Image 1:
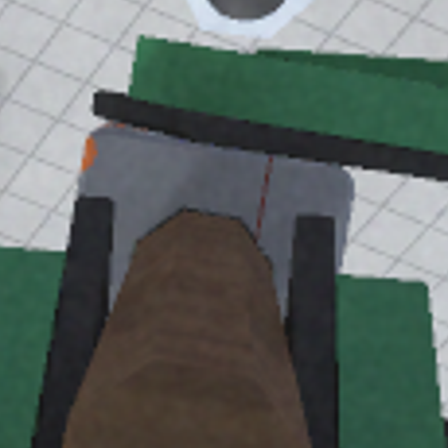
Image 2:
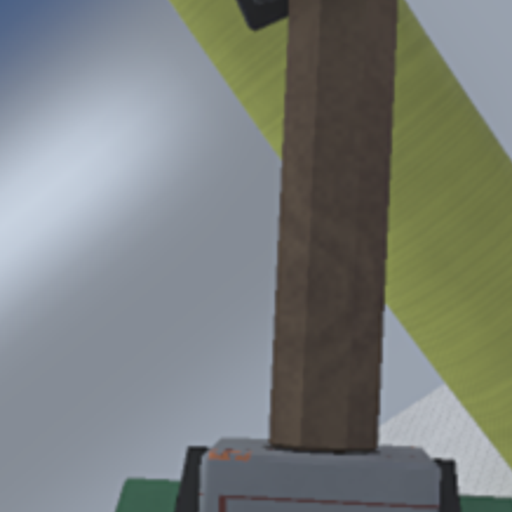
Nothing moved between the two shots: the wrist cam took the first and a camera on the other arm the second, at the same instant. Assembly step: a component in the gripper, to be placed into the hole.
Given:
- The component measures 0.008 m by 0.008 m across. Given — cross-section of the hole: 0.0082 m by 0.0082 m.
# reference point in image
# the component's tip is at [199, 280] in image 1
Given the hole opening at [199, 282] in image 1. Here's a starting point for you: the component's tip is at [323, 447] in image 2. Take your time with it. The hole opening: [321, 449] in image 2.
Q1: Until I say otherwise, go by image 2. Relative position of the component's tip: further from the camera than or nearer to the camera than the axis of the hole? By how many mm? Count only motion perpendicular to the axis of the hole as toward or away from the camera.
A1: 0.0 mm

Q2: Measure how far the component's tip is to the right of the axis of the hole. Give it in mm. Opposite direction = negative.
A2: 0.1
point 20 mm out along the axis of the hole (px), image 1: [196, 318]
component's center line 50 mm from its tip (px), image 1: [190, 395]
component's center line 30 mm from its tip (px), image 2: [341, 39]
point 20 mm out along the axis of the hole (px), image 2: [334, 176]
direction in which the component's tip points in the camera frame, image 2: [-0.05, 1.00, -0.04]
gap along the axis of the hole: 0.2 mm
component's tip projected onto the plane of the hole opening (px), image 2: [323, 449]
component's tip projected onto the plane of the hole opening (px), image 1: [199, 280]
